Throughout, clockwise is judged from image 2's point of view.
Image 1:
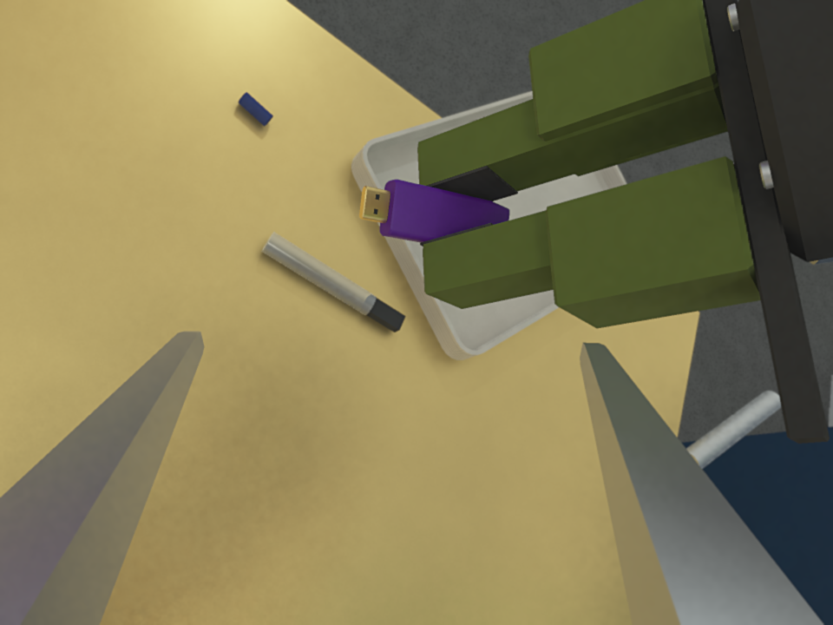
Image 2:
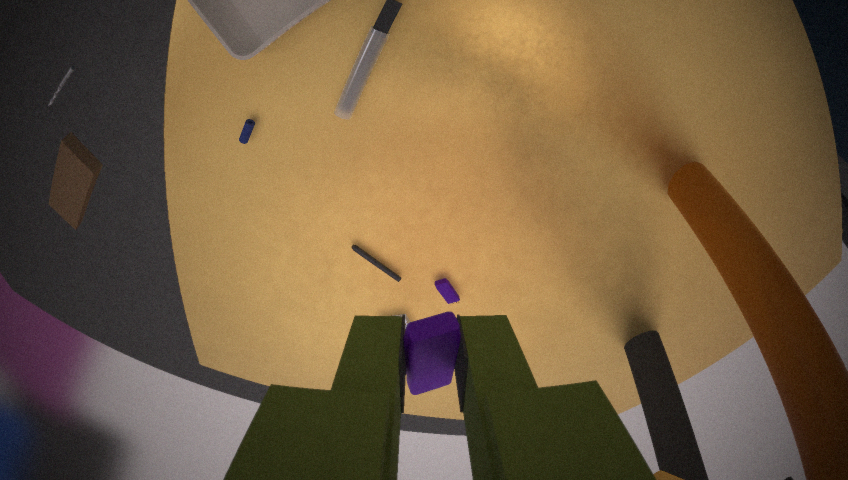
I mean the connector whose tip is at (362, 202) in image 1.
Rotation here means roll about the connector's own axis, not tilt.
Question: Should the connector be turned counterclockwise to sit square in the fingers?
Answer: No
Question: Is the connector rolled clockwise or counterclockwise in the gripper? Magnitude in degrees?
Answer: 18.8° counterclockwise
